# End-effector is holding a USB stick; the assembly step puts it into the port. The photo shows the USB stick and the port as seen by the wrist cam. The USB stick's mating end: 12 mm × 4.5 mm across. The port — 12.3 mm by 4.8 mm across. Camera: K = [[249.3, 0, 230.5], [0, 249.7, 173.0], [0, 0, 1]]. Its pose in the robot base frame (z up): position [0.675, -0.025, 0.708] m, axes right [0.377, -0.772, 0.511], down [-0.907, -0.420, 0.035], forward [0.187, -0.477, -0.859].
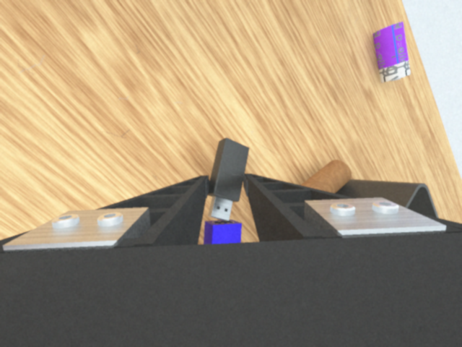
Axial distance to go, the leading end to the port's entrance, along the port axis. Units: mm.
3.4 mm
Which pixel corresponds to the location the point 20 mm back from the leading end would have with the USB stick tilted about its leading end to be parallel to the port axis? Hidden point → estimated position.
[220, 184]
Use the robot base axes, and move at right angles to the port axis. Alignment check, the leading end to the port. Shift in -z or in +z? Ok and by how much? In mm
5.1 mm -z
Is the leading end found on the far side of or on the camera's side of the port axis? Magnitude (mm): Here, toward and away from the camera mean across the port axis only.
Unclear from this view: probably between 14.0 mm to the camera's side and 1.0 mm to the camera's side. I'd look again from closer, or from another side.
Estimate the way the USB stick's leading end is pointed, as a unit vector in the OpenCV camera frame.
[-0.20, 0.94, -0.26]
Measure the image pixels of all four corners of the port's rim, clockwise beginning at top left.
[212, 221], [229, 220], [233, 222], [216, 223]
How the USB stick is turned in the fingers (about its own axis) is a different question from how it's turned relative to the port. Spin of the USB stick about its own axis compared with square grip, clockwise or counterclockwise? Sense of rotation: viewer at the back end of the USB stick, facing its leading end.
counterclockwise
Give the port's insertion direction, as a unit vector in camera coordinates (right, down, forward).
[-0.06, 1.00, 0.01]
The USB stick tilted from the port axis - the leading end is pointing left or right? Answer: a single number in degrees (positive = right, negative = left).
-9
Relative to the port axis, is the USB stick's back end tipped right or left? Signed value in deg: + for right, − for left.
9
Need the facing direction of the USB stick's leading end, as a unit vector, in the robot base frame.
[-0.98, -0.12, 0.16]
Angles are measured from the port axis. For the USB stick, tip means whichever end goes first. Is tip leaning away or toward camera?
toward
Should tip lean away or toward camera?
away
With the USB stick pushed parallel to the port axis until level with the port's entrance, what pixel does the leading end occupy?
[218, 224]
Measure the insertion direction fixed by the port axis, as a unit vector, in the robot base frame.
[-0.93, -0.38, 0.00]
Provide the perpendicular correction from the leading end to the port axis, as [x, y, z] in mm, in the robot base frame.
[2.4, -5.8, -5.1]
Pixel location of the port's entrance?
[223, 222]
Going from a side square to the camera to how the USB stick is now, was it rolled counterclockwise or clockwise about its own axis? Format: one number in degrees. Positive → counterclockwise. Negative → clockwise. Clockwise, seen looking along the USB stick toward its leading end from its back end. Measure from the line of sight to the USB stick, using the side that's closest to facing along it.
28
